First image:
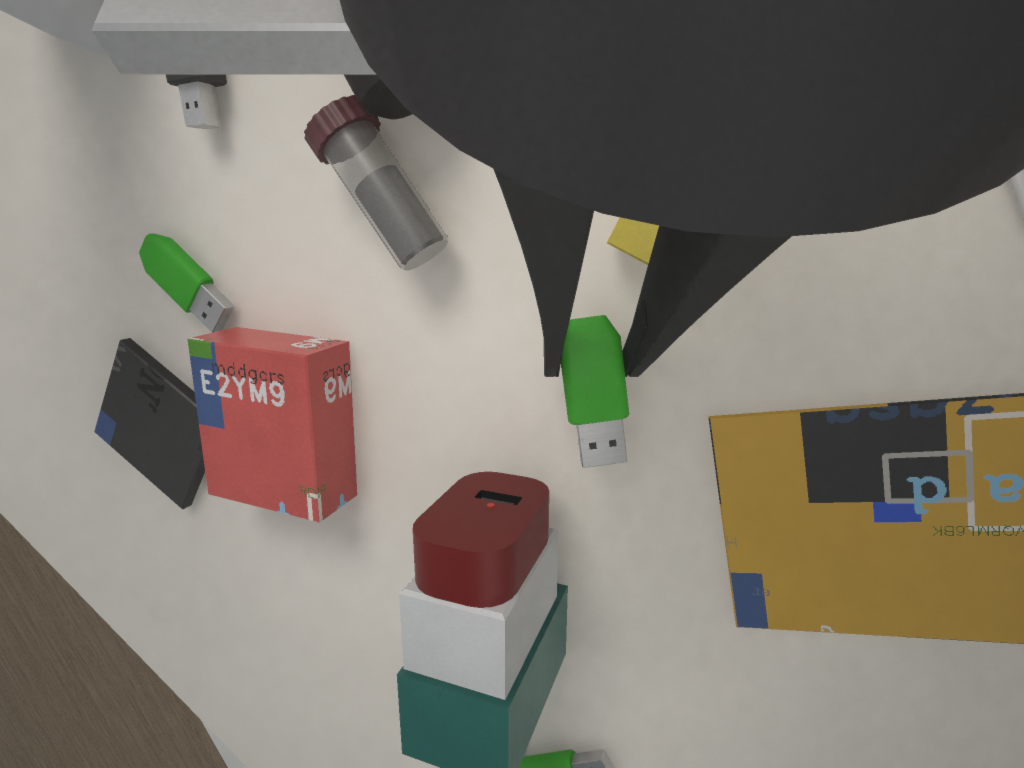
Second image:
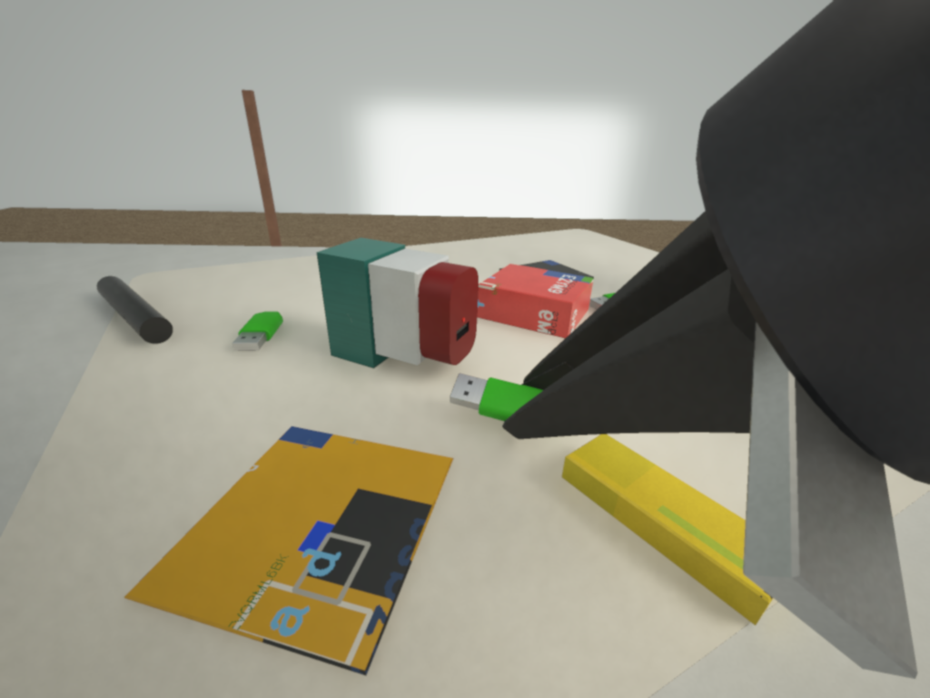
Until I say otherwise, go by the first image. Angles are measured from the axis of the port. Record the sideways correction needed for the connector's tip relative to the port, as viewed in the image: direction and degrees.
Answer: Left, 8°
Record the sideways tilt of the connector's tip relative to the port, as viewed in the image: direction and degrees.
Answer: Right, 8°
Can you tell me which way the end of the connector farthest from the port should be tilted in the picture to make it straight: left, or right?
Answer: Right
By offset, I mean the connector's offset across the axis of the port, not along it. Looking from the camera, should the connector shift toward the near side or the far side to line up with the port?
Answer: Near side
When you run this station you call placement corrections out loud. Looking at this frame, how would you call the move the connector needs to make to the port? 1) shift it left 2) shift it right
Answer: 1
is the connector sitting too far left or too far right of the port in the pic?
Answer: too far right
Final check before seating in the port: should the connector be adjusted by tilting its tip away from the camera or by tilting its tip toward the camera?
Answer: It should be adjusted by tilting its tip 8° away from the camera.
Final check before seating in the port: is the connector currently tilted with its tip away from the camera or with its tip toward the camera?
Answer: It is tilted with its tip 8° toward the camera.
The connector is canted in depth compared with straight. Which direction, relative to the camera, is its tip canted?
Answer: Toward the camera
